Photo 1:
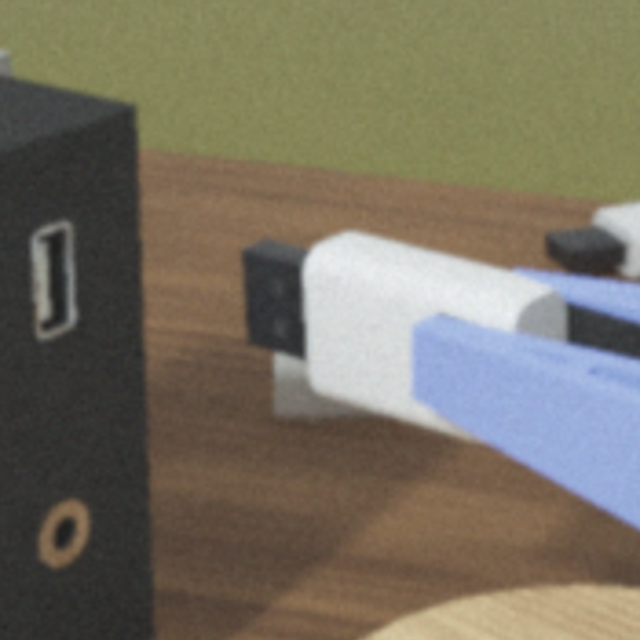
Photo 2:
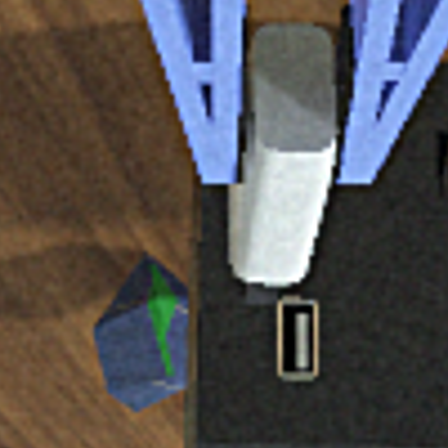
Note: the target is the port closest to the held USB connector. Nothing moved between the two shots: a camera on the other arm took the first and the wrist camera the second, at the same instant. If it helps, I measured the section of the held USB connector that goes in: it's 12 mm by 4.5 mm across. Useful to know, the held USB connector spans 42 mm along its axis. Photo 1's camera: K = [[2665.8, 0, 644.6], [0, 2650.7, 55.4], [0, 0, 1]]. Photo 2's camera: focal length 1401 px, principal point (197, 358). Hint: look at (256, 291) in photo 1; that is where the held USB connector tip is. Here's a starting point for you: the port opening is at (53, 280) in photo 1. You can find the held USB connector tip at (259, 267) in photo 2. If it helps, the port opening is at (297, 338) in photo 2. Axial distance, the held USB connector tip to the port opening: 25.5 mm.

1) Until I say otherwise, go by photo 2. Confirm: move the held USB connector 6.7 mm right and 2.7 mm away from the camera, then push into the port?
No. Swing the held USB connector's tail end 3 degrees left, pivoting on its leading end. Then make that move, and push it straight in.
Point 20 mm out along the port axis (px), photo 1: (180, 315)
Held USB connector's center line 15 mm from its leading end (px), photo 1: (353, 318)
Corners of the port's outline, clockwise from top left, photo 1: (36, 236), (66, 225), (70, 323), (40, 335)
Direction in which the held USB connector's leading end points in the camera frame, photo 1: [-0.81, -0.16, 0.56]
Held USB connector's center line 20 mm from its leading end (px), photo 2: (274, 190)
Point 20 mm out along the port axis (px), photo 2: (306, 275)
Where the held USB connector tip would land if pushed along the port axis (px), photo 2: (253, 348)
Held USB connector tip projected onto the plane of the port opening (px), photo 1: (93, 248)
